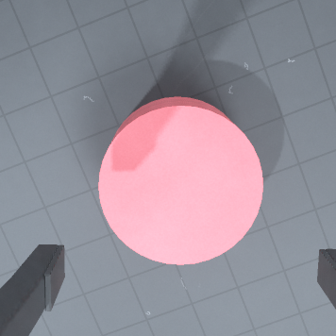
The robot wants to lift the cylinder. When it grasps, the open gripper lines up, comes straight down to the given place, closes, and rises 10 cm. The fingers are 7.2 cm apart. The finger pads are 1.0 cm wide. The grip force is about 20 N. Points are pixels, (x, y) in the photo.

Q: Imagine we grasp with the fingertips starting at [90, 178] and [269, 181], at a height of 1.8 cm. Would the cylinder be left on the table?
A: No.
